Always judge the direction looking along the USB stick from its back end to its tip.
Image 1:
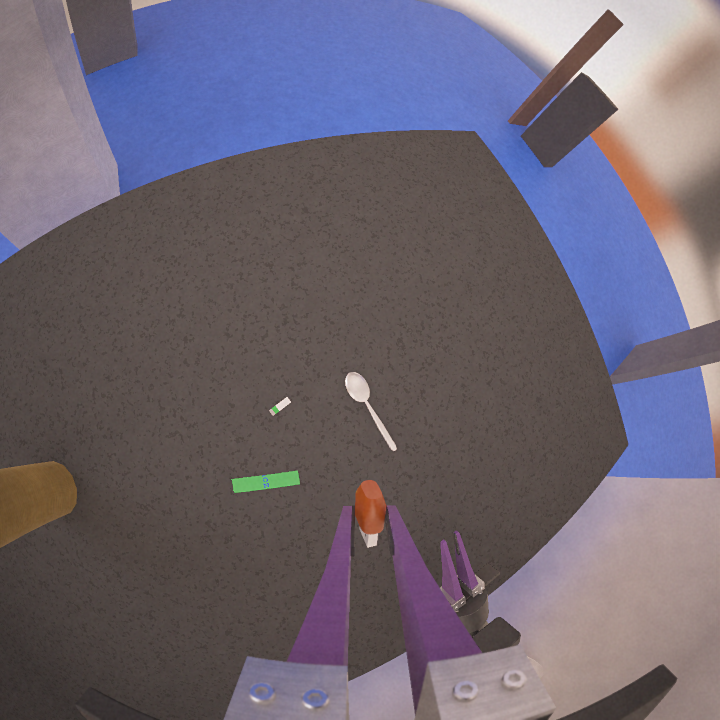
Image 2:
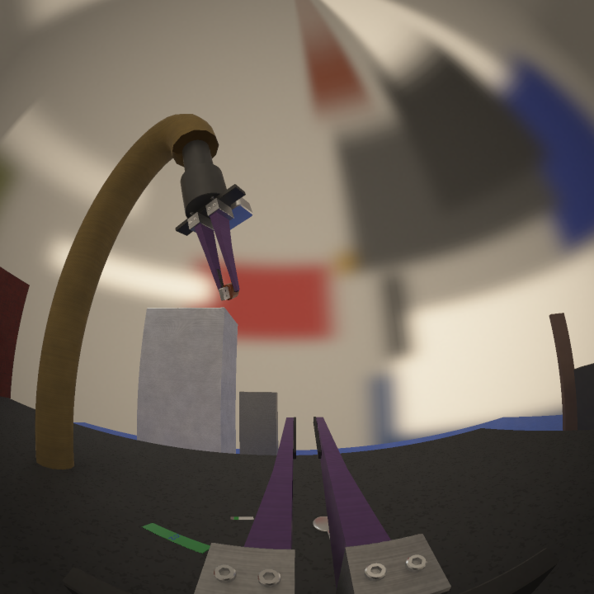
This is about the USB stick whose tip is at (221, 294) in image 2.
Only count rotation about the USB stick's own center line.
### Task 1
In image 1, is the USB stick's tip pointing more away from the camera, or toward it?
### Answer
Away

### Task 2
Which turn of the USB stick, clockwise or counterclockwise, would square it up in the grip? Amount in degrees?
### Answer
Clockwise, 17.3°
